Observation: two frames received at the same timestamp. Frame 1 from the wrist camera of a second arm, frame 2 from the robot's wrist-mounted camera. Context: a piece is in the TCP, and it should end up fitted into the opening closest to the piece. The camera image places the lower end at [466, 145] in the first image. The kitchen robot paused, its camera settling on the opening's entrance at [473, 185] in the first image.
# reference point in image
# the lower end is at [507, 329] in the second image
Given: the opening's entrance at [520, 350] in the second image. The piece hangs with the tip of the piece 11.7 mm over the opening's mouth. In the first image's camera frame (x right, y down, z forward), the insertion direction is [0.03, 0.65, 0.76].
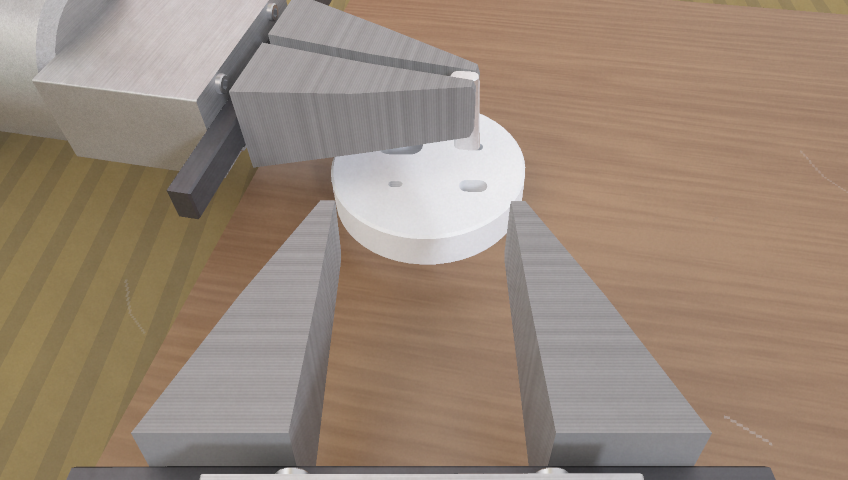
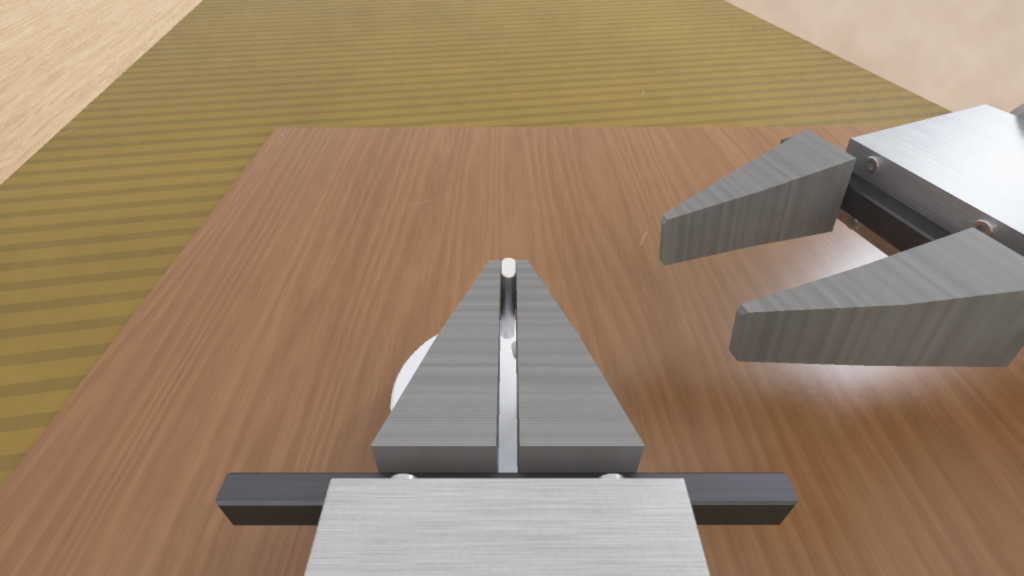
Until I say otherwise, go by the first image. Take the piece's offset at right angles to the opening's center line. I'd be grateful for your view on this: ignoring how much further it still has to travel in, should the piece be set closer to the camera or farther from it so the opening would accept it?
closer

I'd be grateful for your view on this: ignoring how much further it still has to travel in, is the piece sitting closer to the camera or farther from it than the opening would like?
farther

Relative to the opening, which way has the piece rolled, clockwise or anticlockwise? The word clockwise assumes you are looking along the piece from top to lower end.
Clockwise

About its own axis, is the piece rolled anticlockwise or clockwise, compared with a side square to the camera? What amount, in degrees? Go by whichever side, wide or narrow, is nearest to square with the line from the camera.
Clockwise, 12°

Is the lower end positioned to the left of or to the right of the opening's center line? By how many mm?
Left, 2.1 mm

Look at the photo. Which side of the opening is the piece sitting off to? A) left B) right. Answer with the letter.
A

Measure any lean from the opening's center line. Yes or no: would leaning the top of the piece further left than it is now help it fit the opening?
no
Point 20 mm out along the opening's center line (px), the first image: [475, 133]
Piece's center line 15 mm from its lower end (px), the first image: [465, 103]
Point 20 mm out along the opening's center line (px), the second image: [521, 301]
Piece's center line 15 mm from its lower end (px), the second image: [508, 292]
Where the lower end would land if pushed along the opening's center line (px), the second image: [507, 357]
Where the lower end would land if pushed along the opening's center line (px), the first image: [466, 175]

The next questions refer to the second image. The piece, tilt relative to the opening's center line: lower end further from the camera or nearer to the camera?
Further

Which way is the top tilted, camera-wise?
Toward the camera.
